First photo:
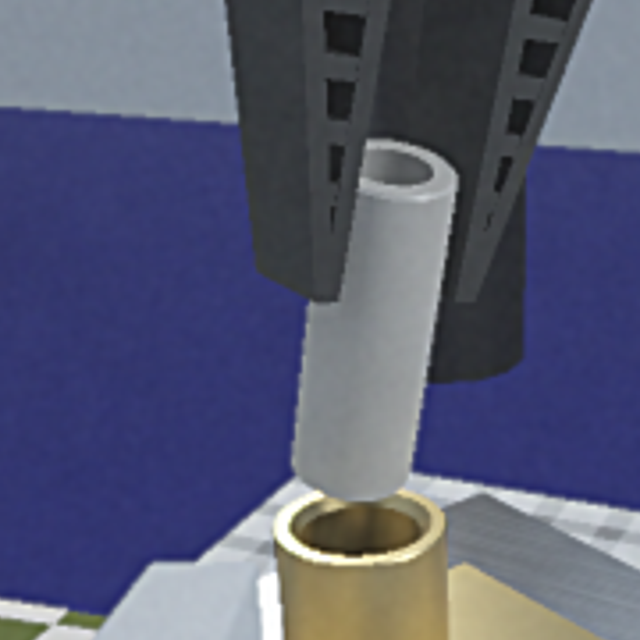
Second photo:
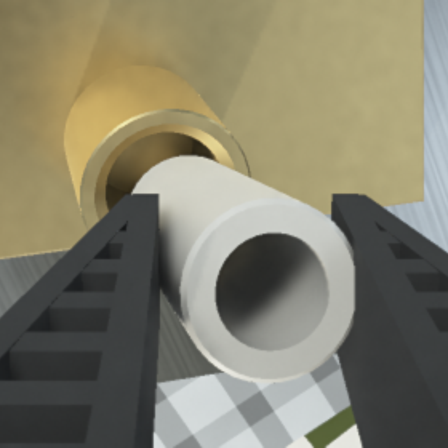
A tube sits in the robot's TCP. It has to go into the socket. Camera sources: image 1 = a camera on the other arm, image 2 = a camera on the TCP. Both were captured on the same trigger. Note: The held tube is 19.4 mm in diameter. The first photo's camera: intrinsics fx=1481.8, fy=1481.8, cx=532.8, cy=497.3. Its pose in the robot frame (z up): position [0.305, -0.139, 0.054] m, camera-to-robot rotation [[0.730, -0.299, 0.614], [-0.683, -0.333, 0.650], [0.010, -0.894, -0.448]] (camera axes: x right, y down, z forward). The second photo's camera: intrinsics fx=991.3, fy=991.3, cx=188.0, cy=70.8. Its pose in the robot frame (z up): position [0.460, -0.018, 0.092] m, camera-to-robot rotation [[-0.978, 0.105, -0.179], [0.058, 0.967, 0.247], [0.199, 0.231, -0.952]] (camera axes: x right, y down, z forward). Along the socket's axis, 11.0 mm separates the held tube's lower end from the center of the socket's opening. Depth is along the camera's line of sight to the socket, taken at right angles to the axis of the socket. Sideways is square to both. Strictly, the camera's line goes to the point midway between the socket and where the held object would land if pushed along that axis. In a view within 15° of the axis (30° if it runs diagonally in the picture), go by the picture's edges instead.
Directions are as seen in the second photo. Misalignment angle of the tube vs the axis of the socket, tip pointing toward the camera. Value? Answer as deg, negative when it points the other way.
-13
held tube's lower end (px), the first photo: (351, 466)
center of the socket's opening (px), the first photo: (360, 522)
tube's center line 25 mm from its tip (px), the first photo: (368, 336)
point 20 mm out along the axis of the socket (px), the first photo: (355, 414)
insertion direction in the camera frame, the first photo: [-0.01, 0.89, 0.45]
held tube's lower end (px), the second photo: (187, 217)
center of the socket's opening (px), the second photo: (167, 193)
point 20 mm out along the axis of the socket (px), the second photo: (191, 240)
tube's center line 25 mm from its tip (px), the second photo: (219, 244)
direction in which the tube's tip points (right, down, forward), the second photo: [-0.17, 0.00, 0.99]
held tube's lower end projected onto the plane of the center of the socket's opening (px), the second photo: (174, 192)
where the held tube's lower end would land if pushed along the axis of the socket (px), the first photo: (354, 525)
